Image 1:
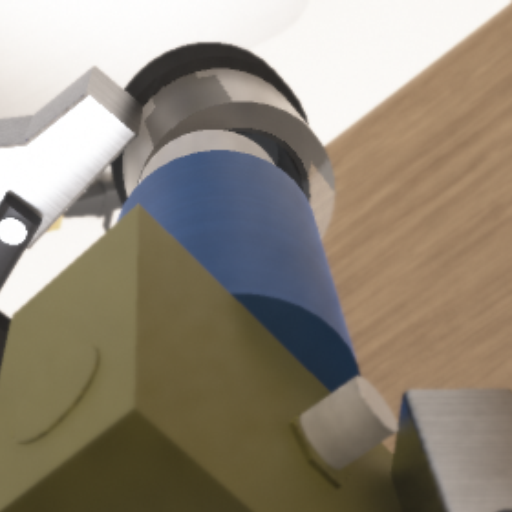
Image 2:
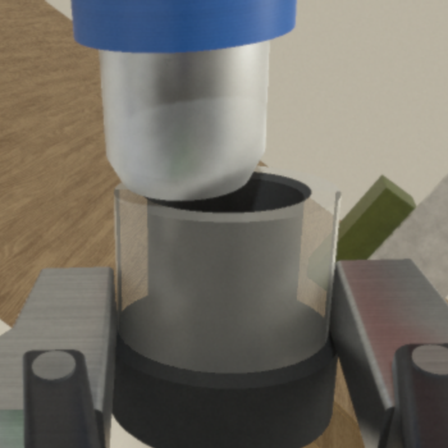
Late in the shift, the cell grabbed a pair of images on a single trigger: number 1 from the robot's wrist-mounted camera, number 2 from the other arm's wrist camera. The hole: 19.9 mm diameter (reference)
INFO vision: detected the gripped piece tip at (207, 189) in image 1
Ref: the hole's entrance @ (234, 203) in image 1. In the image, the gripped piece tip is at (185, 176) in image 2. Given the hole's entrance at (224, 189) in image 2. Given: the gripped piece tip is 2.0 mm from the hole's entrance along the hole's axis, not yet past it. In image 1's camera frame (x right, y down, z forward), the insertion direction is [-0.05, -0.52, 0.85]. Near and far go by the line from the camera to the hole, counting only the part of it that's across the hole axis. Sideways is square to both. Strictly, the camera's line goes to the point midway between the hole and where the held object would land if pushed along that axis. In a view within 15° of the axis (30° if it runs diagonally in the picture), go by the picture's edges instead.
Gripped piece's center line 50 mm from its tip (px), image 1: (229, 391)
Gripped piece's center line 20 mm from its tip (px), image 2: (182, 9)
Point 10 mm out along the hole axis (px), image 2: (227, 110)
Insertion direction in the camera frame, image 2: [0.03, 0.92, 0.38]
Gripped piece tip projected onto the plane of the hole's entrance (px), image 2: (185, 191)
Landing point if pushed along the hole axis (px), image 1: (205, 184)
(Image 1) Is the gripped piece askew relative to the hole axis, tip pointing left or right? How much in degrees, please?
Right, 7°
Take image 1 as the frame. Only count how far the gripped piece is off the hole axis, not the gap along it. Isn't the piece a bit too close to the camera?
Yes
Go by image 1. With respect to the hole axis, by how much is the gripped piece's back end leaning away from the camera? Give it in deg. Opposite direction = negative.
1
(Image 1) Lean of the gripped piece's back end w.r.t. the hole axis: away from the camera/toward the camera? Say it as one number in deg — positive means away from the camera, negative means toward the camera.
1
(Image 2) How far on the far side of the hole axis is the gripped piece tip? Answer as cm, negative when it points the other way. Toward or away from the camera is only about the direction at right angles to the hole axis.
-0.1
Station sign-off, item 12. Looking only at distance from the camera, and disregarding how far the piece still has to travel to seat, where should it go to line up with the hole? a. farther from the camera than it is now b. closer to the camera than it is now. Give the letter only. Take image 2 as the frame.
a
